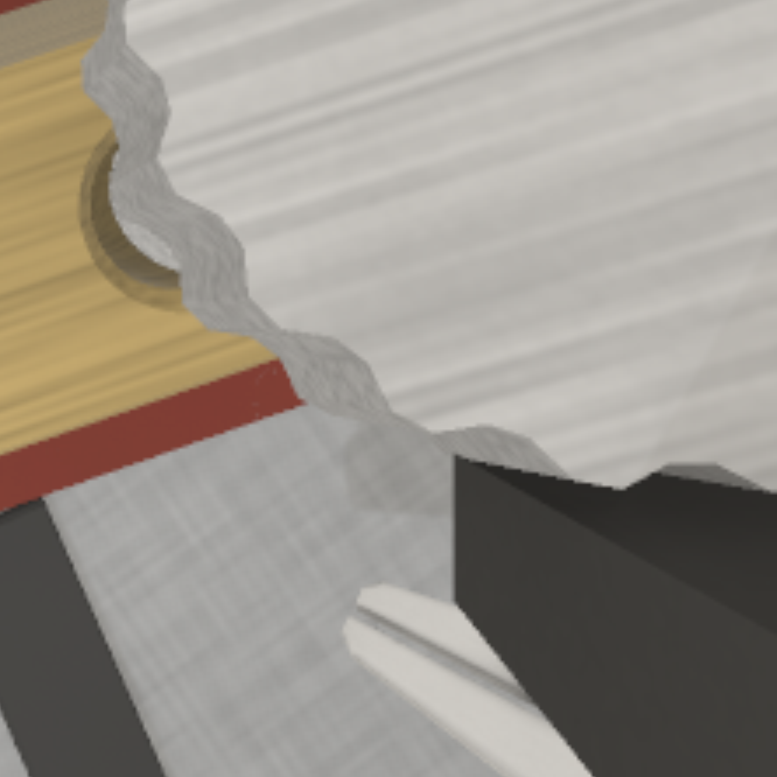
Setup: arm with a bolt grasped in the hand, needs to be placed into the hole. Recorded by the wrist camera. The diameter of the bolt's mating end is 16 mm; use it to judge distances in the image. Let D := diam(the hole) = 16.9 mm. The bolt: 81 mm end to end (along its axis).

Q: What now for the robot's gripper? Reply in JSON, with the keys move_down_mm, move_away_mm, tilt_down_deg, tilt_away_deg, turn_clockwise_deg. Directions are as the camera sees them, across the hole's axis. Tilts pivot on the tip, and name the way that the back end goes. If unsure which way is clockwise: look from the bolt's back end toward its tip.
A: {"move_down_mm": 1.5, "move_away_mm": 2.2, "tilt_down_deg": 8, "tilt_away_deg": 17, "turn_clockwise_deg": 0}

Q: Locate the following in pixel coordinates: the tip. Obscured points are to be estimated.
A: (195, 191)

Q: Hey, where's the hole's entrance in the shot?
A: (184, 205)

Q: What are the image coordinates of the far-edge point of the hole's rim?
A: (267, 223)

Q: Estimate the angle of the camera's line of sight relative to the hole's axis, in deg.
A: 27.0

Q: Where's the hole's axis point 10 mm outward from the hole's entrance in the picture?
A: (238, 217)

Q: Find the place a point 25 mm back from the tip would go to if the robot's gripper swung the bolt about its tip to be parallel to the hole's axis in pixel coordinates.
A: (357, 225)

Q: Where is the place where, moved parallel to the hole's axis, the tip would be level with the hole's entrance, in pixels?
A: (165, 185)
